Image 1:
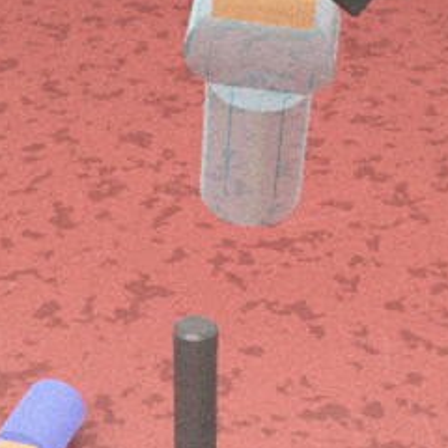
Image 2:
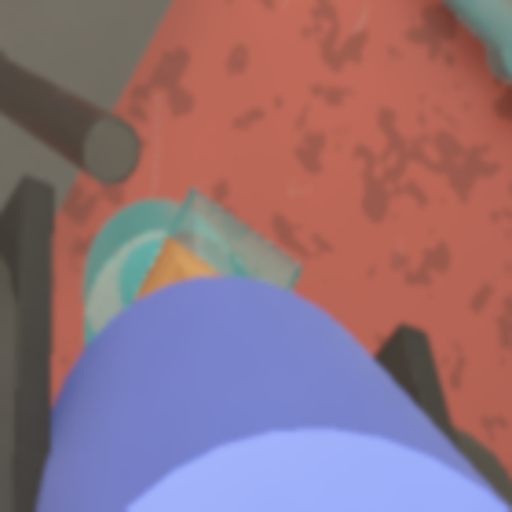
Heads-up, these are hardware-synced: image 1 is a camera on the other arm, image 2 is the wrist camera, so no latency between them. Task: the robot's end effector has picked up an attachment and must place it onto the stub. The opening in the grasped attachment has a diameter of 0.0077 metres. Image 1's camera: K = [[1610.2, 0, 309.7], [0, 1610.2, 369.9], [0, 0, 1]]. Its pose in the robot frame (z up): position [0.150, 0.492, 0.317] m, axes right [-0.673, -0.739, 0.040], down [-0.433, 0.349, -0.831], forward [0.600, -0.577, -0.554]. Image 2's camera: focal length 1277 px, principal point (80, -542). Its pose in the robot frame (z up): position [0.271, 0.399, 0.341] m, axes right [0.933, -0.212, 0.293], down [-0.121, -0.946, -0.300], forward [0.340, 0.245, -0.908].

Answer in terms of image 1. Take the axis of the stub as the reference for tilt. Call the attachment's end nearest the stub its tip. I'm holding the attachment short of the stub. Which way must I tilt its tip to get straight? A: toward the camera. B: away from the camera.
A
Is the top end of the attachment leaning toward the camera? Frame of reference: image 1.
Yes
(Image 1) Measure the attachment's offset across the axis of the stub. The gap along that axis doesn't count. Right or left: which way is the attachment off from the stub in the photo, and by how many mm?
Right, 8 mm
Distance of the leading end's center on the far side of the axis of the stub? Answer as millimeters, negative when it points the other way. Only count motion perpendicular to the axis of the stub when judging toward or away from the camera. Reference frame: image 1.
1
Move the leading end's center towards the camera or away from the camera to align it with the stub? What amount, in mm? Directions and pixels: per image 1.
1 mm towards
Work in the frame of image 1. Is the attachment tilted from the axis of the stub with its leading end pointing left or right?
left
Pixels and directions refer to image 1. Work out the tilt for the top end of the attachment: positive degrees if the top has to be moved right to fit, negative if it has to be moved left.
-2°
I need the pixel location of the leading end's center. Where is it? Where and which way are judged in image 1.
(250, 191)
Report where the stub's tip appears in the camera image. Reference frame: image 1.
(195, 324)
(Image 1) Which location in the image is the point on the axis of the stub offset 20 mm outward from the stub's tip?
(195, 211)
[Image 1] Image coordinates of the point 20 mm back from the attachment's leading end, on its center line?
(258, 89)
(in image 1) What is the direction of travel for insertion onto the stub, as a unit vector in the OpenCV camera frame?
[-0.04, 0.83, 0.55]
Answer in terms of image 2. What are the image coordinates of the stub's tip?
(114, 152)
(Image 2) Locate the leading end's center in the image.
(158, 285)
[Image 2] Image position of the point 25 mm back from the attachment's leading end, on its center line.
(176, 341)
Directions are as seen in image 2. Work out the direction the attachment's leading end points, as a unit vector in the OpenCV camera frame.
[0.00, 0.41, 0.91]
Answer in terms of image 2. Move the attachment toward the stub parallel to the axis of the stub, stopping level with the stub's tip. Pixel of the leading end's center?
(87, 226)
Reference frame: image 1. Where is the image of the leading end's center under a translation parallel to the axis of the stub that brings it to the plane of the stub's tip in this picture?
(247, 323)
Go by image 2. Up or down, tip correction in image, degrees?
Up 6°
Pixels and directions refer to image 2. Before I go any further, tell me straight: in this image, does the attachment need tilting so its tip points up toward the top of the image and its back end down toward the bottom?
Yes
